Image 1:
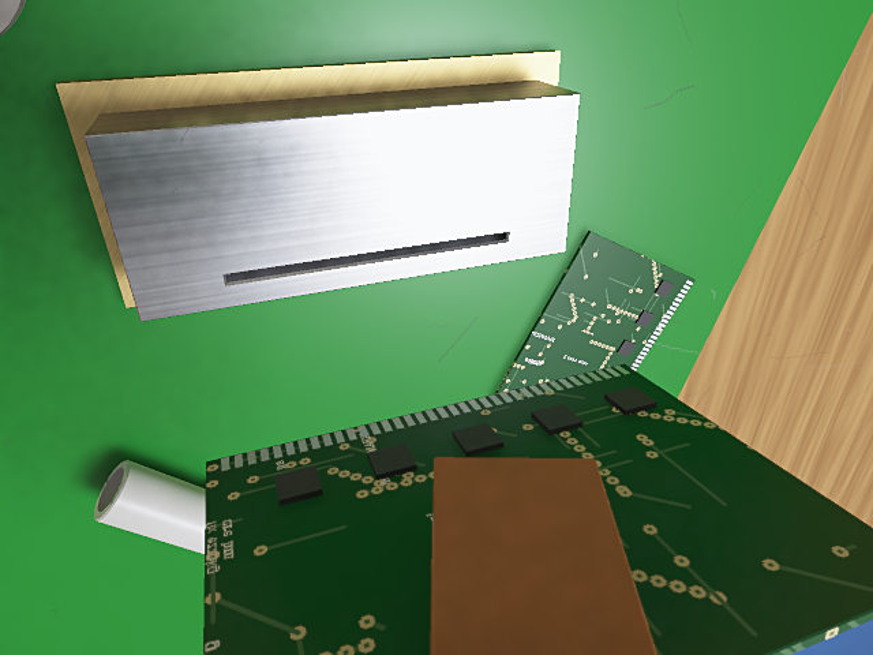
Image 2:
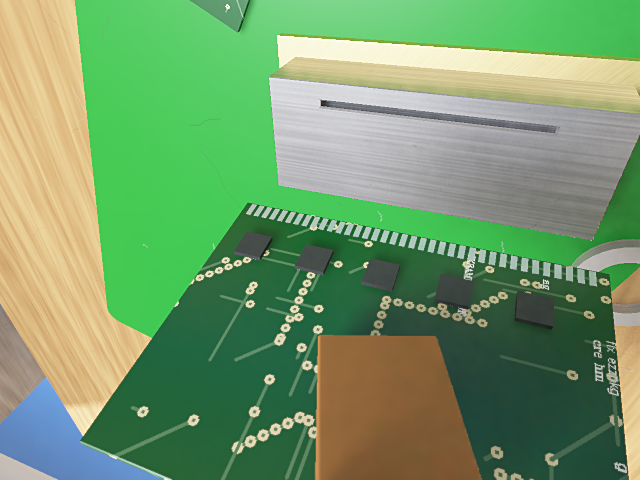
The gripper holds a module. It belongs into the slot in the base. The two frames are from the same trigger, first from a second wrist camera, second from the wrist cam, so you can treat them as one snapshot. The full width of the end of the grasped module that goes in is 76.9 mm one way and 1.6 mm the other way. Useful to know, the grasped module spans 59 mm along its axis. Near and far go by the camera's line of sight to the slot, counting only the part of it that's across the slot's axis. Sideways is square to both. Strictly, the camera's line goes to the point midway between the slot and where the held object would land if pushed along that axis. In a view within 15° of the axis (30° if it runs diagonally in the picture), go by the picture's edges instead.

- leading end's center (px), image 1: (436, 411)
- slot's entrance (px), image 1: (376, 257)
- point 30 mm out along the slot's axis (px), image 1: (407, 306)
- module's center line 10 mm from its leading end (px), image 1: (456, 440)
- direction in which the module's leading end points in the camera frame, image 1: [-0.33, -0.34, 0.88]
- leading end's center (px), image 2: (407, 236)
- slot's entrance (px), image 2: (429, 116)
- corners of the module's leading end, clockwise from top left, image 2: (254, 203), (599, 271), (596, 276), (255, 208)
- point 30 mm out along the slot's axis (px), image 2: (412, 157)
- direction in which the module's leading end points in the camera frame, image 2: [0.34, -0.69, 0.64]
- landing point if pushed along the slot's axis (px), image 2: (448, 116)
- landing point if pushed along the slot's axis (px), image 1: (354, 262)

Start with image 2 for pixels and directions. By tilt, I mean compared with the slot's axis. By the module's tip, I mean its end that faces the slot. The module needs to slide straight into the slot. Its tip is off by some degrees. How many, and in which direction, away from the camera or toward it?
8 degrees, toward the camera.

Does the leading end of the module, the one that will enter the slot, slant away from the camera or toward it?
toward

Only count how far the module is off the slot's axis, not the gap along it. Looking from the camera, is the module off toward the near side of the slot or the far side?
Near side

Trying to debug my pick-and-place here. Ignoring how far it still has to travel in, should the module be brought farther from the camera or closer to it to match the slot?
Farther
